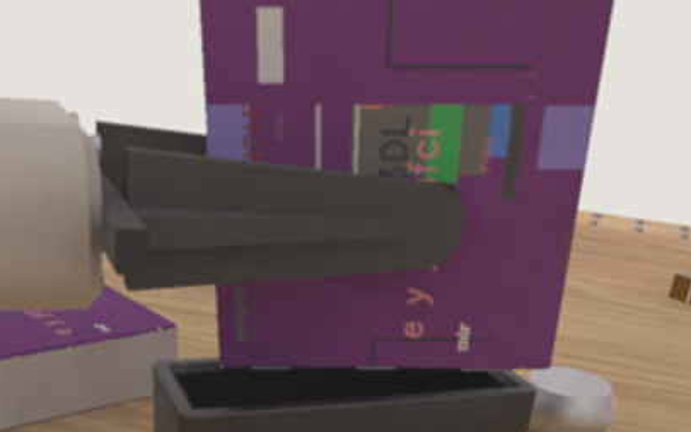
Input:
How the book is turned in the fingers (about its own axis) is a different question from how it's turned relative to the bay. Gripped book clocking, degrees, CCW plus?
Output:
-20°

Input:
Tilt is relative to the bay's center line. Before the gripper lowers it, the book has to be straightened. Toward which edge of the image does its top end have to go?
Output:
Right

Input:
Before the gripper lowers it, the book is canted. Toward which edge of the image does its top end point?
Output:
Left

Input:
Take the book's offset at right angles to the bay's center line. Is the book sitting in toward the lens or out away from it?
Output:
out

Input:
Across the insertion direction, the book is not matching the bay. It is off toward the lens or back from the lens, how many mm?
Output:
Back from the lens, 9.5 mm.

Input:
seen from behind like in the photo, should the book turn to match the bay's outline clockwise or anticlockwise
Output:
anticlockwise

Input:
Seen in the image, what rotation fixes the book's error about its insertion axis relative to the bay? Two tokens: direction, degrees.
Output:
anticlockwise 20

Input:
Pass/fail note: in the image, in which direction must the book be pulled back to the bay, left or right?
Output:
Left

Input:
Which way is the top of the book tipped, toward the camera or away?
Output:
toward
